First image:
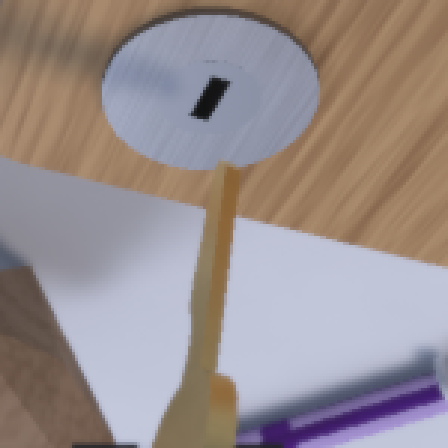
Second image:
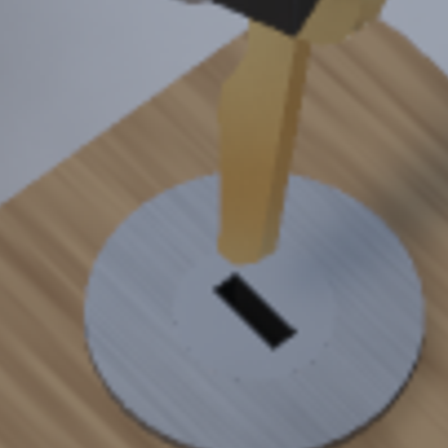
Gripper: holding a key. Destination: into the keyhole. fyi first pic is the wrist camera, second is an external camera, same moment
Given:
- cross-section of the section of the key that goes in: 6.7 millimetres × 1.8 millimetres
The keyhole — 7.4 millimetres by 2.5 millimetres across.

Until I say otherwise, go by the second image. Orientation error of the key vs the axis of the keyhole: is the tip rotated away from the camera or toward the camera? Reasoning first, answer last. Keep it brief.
If it were straight, the key would be seen about 32° from end-on
It's seen about 38° from end-on
Its tail end leans 38 - 32 = 6° away from the camera, so its tip points toward the camera
Answer: toward
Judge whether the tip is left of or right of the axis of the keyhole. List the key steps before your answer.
Tip at x=234, y=252, keyhole at x=254, y=311
Gap along the axis ≈ 10.0 mm
Pushed straight in, it lands at x=232, y=321
Its miss has a component of 21.7 px left
Scale that way ≈ 12.92 px/mm
Offset = 21.7 / 12.92 = 1.7 mm
Answer: left
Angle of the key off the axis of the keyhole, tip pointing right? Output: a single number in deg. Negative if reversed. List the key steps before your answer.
Tip at x=234, y=252
20 mm back along its center line: x=260, y=90
If it were straight, that would be at x=238, y=108
The difference has a component of 22.2 px right
At about 13.52 px/mm, that's 22.2 / 13.52 = 1.6 mm
Its tail end leans asin(1.6 / 20) = 5° that way, so its tip points left
Answer: -5
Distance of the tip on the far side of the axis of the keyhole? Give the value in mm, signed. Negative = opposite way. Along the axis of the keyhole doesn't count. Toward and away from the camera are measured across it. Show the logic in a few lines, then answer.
The second image: tip at x=234, y=252, keyhole at x=254, y=311
The first image: tip at x=224, y=167, keyhole at x=209, y=98
Let g be the gap along the axis, d the offset away from the second image's camera, and s the offset to the right in the second image
s ≈ -1.7 mm
In the second image it looks 4.5 mm out along the axis: 0.53 g + 0.85 d = 4.5
In the first image it looks 1.5 mm across the axis (right is positive): -0.91 d - 0.41 s = 1.5
Solving: g = 9.9 mm, d = -0.9 mm
Answer: -0.9
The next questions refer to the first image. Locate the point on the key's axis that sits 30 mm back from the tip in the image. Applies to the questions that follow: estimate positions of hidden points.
x=196, y=382
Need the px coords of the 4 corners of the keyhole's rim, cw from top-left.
x=211, y=75, x=231, y=80, x=208, y=121, x=189, y=116
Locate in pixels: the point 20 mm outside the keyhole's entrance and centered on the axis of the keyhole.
x=212, y=228
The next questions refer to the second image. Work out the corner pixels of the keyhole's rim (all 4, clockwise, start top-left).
x=210, y=290, x=235, y=272, x=298, y=332, x=273, y=350
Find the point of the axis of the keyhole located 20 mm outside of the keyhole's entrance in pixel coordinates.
x=258, y=171
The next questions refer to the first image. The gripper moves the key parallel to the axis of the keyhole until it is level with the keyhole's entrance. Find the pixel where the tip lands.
x=222, y=105
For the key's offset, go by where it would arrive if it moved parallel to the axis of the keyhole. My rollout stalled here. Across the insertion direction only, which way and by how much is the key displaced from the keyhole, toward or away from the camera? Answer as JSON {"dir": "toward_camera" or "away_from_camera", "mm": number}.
{"dir": "away_from_camera", "mm": 1.2}
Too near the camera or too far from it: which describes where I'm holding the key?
Too far from it.
